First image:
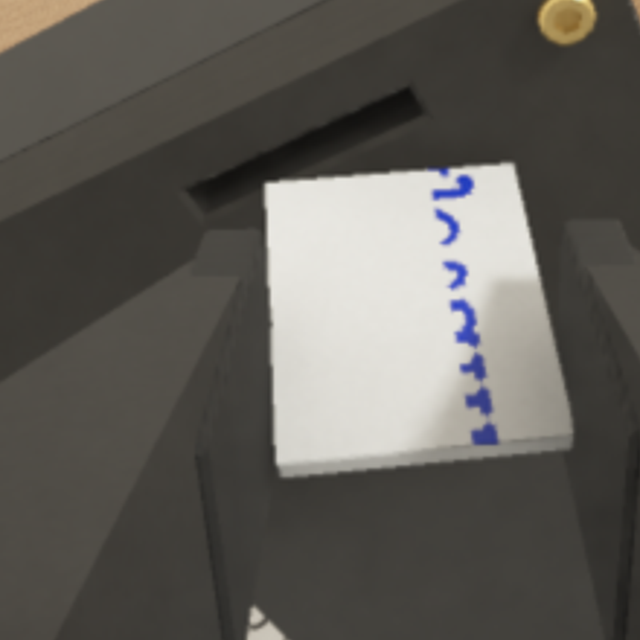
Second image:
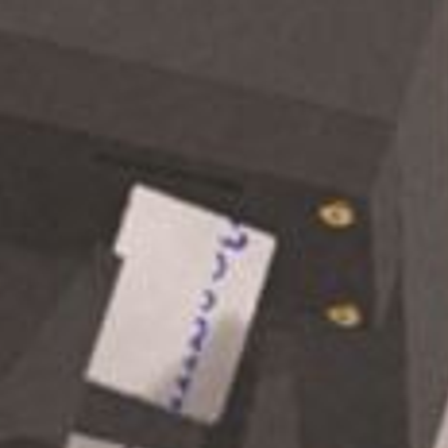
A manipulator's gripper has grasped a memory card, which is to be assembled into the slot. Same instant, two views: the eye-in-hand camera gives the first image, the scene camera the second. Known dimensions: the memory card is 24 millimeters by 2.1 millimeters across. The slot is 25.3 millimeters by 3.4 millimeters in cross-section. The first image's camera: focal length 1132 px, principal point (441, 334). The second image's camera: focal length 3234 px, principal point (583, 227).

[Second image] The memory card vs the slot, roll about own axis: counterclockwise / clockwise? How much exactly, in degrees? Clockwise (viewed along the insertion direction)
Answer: 26° clockwise
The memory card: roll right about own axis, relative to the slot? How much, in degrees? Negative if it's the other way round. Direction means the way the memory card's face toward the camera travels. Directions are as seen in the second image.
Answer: 26
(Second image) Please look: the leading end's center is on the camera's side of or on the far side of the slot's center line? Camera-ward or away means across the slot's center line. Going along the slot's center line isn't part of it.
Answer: Far side
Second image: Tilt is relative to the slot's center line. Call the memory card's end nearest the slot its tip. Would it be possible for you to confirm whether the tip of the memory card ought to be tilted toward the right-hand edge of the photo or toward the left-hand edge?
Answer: It ought to be tilted toward the right-hand edge.
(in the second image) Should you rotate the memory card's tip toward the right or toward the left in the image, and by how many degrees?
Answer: Toward the right, 3°
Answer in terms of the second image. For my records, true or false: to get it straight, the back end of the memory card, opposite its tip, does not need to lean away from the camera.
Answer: True
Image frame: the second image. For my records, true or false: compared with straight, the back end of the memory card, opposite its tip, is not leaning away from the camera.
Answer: False
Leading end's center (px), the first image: (390, 180)
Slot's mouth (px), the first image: (302, 156)
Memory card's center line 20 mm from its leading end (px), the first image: (412, 340)
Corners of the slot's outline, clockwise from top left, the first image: (184, 193), (409, 89), (425, 117), (203, 218)
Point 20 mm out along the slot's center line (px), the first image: (289, 281)
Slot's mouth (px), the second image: (165, 174)
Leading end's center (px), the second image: (205, 213)
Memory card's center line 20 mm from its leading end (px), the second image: (168, 328)
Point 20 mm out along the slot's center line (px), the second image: (125, 279)
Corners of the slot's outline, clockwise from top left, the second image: (88, 150), (240, 186), (242, 198), (90, 162)
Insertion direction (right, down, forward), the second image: [0.25, -0.83, 0.50]
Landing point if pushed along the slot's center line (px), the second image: (209, 201)
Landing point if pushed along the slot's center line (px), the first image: (390, 167)
